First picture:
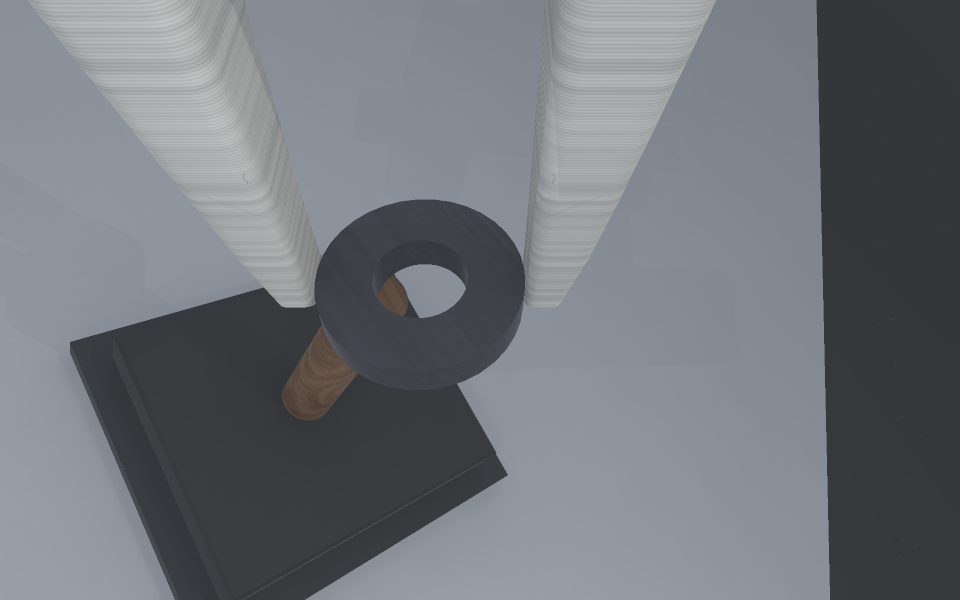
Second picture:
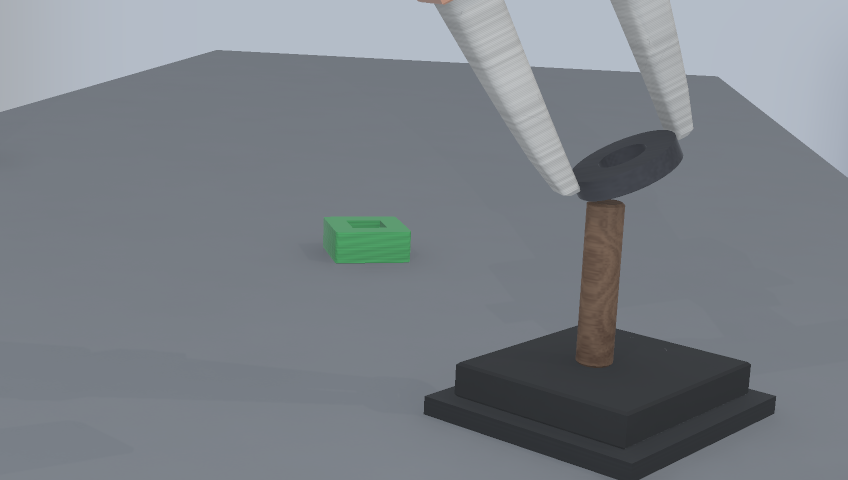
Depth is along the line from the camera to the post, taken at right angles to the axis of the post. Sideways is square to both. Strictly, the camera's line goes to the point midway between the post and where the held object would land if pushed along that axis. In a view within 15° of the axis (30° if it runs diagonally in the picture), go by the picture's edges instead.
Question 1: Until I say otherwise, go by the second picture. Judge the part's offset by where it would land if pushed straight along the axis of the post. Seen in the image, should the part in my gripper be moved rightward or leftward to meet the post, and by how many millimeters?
Leftward, 6 mm
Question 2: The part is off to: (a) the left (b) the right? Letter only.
b
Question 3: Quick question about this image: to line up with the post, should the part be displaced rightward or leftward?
It should be displaced leftward.
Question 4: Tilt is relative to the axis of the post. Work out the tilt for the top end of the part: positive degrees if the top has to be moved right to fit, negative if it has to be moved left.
+25°
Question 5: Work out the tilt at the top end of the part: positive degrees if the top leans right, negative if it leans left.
-25°
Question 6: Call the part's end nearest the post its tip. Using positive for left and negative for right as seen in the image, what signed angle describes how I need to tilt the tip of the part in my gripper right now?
25°
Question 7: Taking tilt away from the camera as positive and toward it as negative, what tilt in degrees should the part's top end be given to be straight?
+10°
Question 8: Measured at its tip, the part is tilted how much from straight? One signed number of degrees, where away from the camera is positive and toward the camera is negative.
+10°
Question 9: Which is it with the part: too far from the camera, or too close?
Too close to the camera, 3 mm.
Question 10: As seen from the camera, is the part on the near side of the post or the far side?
near
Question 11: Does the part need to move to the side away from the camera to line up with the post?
Yes
